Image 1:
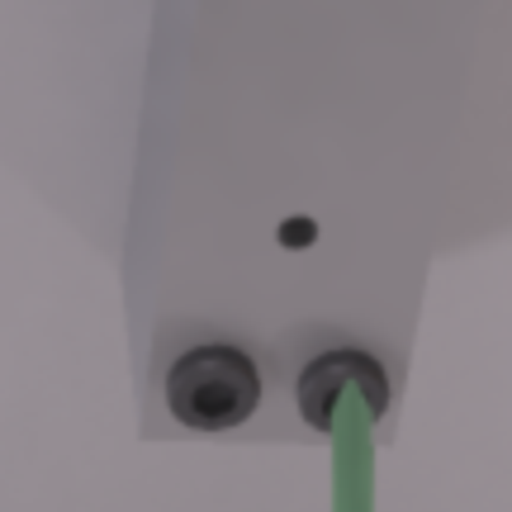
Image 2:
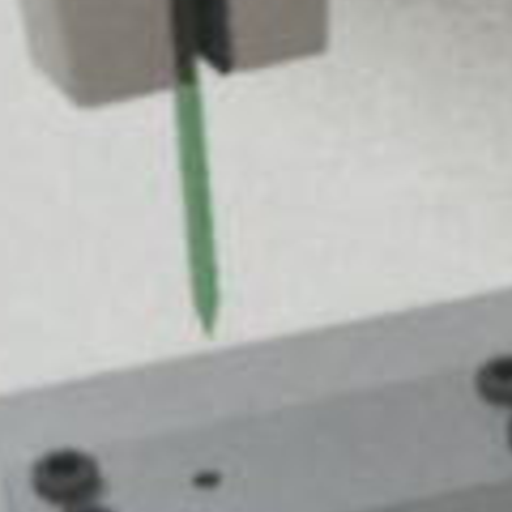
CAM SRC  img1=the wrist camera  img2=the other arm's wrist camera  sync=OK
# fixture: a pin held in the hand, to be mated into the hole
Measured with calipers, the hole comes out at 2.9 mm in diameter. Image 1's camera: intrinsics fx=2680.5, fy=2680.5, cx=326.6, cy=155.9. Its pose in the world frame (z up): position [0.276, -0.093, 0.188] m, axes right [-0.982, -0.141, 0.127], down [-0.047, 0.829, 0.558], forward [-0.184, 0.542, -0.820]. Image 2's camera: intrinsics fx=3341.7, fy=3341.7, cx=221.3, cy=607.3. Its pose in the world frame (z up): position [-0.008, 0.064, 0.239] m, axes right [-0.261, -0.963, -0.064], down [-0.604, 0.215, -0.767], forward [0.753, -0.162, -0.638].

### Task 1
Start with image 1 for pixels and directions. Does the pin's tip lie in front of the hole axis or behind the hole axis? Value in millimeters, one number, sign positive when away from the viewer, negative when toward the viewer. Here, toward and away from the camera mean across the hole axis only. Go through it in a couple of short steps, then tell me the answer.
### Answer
Image 1: leading end at [351, 380], hole at [297, 232]
Image 2: leading end at [209, 338], hole at [207, 479]
Let g be the gap along the axis, d the offset away from image 1's camera, and s the offset to the right in image 1
s ≈ 1.5 mm
In image 1 it looks 9.7 mm out along the axis: 0.59 g + 0.81 d - 0.01 s = 9.7
In image 2 it looks 13.2 mm out along the axis: 0.79 g - 0.3 d - 0.53 s = 13.2
Solving: g = 17.4 mm, d = -0.7 mm
So: -0.7
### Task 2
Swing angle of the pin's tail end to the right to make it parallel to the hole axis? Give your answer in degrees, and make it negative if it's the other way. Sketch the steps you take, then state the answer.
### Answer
Leading end at [351, 380]
10 mm back along its center line: [352, 481]
If it were straight, that would be at [374, 485]
The difference has a component of 20.0 px to the left
At about 16.82 px/mm, that's 20.0 / 16.82 = 1.2 mm
Its tail end leans asin(1.2 / 10) = 7° that way, so its leading end points to the right
So: 7
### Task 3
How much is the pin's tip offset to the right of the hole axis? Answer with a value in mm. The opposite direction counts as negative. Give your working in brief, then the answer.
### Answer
Leading end at [351, 380], hole at [297, 232]
Gap along the axis ≈ 17.3 mm
Pushed straight in, it lands at [317, 220]
Its miss has a component of 21.4 px to the right
Scale that way ≈ 14.72 px/mm
Offset = 21.4 / 14.72 = 1.5 mm
So: 1.5
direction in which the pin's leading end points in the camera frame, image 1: [0.00, -0.53, 0.85]
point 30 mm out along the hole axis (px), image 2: [185, 219]
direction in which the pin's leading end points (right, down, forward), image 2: [0.08, 0.84, 0.53]
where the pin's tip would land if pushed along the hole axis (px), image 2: [221, 484]
